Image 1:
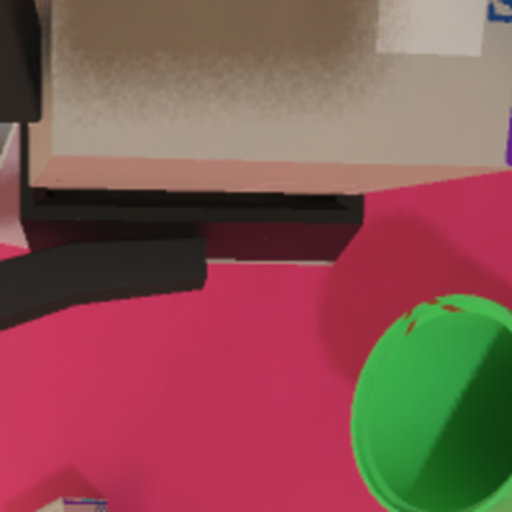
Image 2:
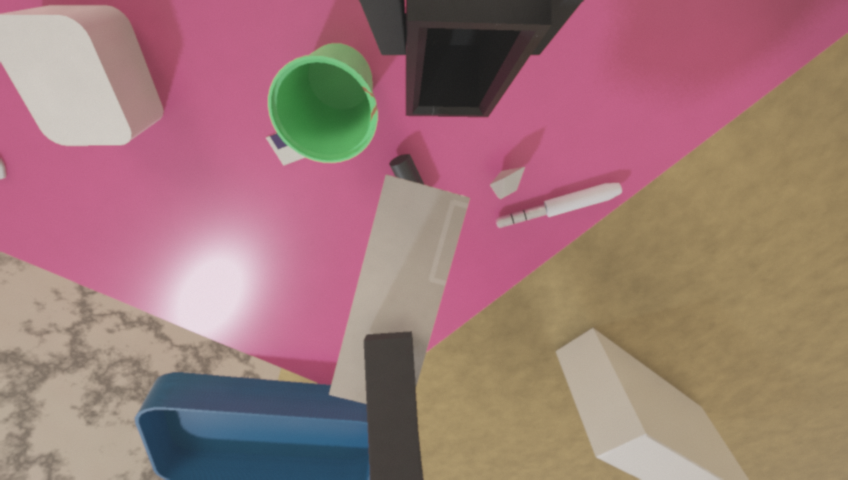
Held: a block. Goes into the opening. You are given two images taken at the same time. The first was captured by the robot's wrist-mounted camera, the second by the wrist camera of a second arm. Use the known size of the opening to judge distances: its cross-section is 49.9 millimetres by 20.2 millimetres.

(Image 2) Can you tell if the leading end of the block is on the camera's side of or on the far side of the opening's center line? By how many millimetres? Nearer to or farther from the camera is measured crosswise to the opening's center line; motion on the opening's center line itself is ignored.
2 mm to the camera's side

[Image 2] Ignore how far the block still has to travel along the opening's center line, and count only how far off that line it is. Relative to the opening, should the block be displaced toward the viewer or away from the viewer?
Away from the viewer

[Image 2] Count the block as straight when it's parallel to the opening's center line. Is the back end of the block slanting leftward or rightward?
It slants leftward.

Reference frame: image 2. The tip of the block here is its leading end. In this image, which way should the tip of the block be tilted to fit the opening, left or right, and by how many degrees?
Left, 16 degrees

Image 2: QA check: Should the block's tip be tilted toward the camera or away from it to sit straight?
The tip should be tilted 6° away from the camera.

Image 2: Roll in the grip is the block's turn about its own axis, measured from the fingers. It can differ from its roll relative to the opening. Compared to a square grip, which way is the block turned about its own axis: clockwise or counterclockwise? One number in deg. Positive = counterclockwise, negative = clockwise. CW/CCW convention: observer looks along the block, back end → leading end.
-1

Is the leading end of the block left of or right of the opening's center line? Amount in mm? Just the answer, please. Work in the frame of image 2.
9 mm left

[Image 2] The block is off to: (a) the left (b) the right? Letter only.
a

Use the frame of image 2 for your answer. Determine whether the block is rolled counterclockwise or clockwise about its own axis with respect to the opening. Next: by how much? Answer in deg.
1° counterclockwise
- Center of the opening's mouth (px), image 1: [193, 134]
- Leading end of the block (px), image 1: [199, 121]
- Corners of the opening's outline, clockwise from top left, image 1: [45, 69], [342, 74], [339, 197], [44, 193]
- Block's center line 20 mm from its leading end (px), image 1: [231, 101]
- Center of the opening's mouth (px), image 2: [459, 82]
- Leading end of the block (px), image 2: [425, 187]
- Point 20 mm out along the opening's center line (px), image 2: [459, 156]
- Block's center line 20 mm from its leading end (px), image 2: [406, 258]
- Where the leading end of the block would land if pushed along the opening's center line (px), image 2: [425, 80]
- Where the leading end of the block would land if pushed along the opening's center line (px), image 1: [187, 189]
